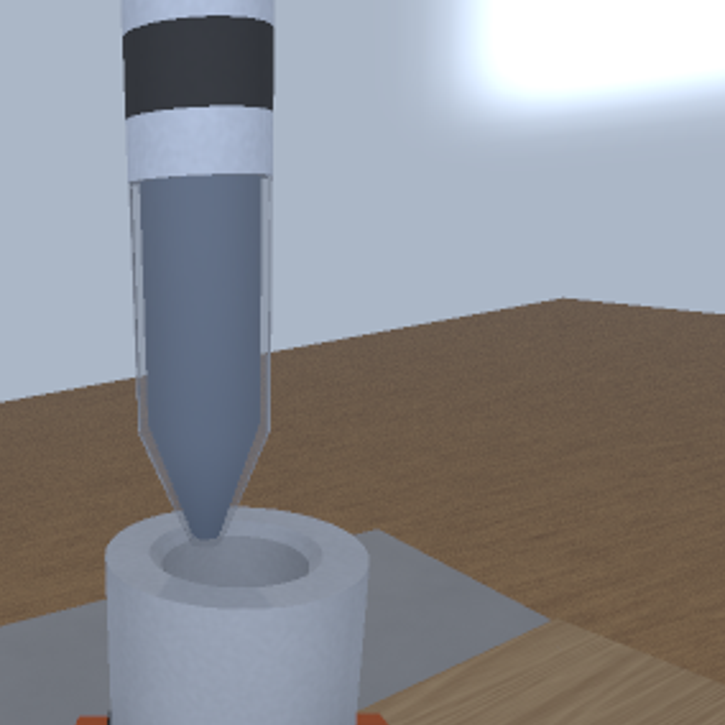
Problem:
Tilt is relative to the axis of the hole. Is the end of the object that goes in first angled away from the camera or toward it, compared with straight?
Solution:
toward

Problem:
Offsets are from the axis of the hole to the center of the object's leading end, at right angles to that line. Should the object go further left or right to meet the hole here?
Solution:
right

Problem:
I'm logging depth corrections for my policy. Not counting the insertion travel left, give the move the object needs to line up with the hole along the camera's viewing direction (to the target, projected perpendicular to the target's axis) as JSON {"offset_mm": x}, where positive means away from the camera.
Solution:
{"offset_mm": -1.6}
